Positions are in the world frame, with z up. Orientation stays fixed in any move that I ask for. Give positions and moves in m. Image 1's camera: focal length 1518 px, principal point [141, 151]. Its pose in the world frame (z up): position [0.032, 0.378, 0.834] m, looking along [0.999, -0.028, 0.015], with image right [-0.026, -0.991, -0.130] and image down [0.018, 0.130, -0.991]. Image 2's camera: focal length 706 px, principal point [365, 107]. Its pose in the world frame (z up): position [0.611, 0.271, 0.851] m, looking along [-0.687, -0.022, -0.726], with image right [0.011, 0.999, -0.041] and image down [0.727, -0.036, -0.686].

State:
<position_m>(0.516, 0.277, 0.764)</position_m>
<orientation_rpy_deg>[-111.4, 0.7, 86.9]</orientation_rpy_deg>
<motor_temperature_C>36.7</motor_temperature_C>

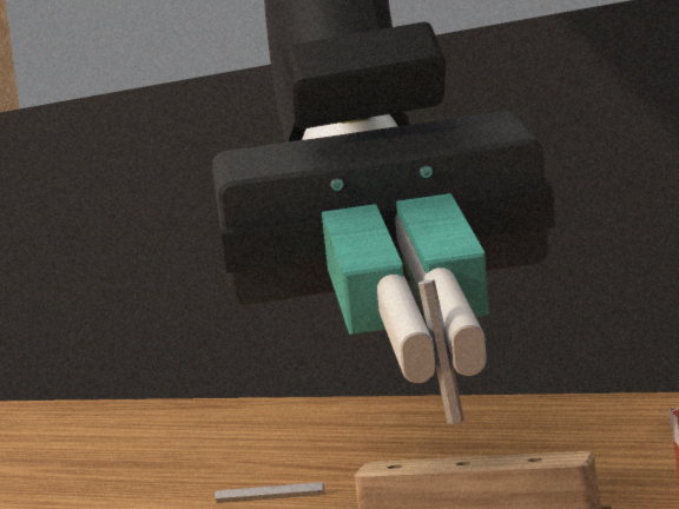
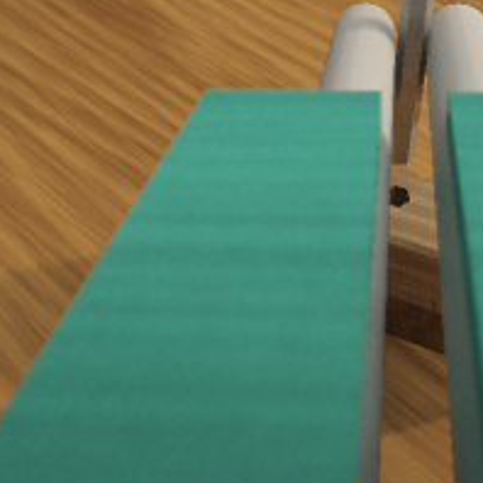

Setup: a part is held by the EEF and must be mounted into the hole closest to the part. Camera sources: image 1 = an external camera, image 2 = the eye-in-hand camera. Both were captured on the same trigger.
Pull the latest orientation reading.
[-111.4, 0.7, 86.9]
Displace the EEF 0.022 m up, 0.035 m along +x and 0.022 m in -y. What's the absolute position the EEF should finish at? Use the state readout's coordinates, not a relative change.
(0.551, 0.255, 0.786)
